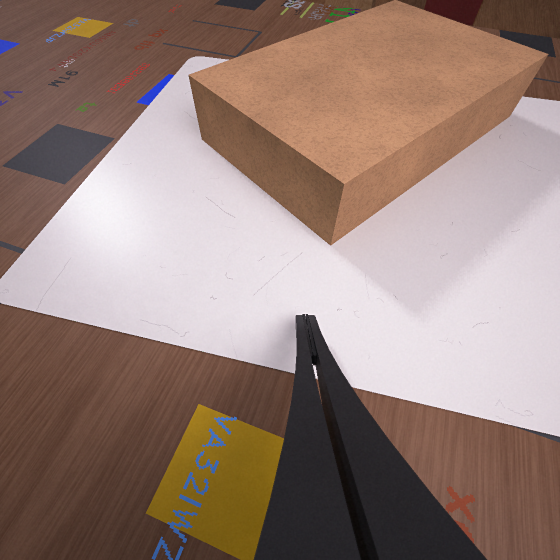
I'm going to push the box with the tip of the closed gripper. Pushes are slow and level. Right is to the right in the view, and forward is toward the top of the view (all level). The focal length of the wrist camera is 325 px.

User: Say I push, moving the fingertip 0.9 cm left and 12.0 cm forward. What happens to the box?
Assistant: It slides, and turns clockwise by about 10° (seen from above).

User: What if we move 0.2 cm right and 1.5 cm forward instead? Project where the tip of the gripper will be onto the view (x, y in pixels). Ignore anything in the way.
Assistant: [308, 290]

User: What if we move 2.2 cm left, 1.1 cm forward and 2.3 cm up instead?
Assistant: [256, 270]
